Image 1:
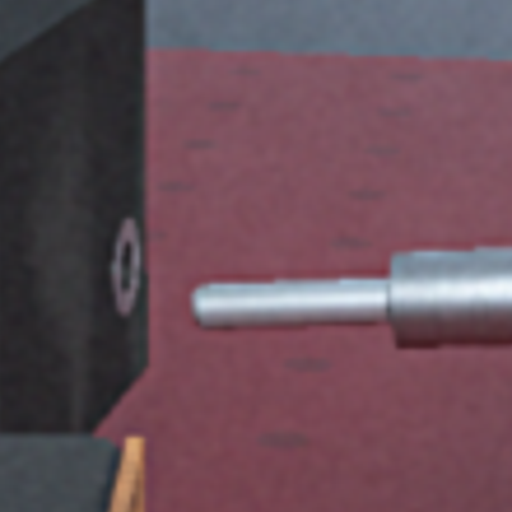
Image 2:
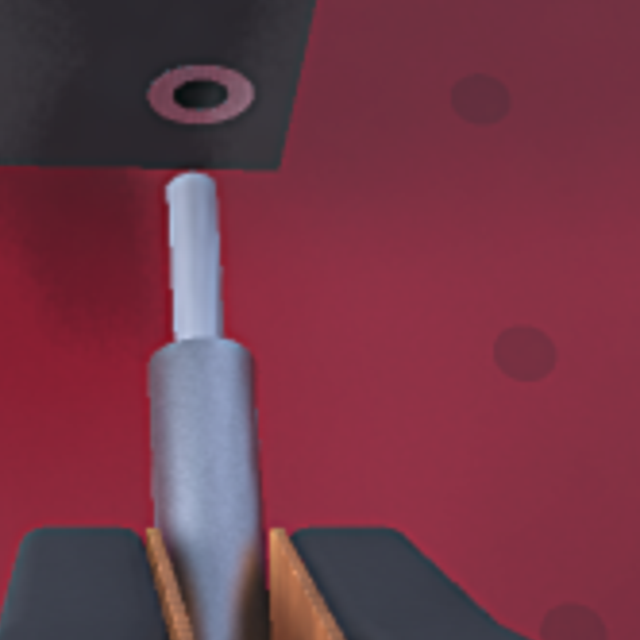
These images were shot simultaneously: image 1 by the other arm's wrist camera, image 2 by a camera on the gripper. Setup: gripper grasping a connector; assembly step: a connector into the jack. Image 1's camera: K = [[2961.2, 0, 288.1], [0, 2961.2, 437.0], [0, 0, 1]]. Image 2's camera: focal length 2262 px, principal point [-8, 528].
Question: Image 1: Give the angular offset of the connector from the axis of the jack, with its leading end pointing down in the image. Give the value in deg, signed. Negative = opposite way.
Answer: +6
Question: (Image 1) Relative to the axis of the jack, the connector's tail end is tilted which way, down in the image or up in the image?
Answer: Up
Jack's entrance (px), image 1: [126, 266]
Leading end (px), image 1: [196, 308]
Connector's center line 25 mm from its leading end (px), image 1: [476, 298]
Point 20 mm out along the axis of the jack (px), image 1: [348, 281]
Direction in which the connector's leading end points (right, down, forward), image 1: [-0.98, 0.03, 0.19]
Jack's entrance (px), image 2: [200, 94]
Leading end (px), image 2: [191, 182]
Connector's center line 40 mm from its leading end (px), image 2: [213, 614]
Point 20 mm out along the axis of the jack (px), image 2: [203, 307]
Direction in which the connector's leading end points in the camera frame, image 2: [0.00, -0.88, 0.47]
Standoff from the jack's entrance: 6 mm
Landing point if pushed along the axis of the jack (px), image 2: [190, 115]
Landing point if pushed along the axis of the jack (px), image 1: [125, 303]
